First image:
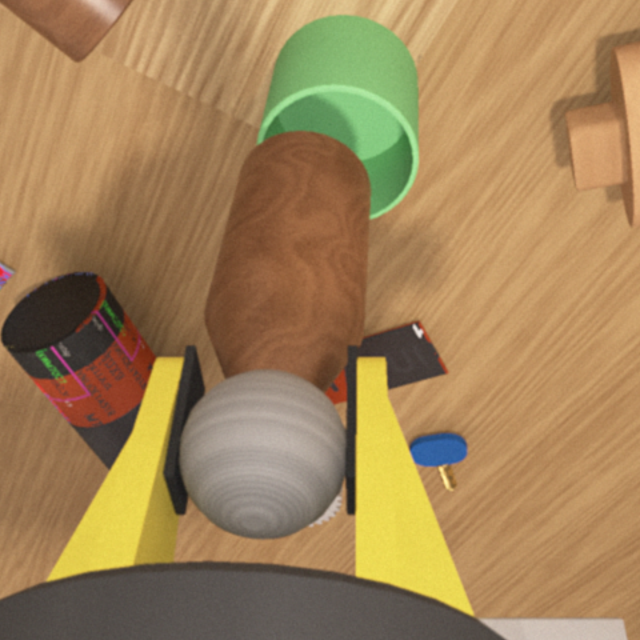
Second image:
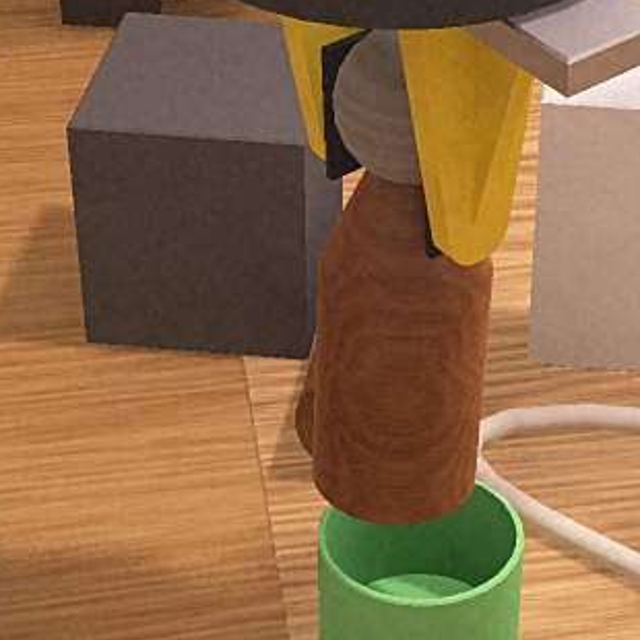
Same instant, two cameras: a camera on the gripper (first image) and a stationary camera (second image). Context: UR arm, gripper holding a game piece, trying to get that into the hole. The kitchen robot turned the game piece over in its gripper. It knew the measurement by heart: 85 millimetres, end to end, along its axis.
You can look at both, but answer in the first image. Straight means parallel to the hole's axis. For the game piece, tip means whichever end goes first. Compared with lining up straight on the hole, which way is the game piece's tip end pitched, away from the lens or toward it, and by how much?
Away from the lens, 2.4°
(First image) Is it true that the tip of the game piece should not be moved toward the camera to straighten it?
No
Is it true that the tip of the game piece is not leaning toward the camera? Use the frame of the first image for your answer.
Yes
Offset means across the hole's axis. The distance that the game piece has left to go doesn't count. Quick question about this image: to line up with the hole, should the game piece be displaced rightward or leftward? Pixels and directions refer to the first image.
It should be displaced rightward.
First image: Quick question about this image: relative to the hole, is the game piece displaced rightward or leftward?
It's displaced leftward.
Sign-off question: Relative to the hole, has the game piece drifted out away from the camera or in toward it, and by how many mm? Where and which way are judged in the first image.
Out away from the camera, 2.0 mm
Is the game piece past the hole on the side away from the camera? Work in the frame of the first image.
Yes
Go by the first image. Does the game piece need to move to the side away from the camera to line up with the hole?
No
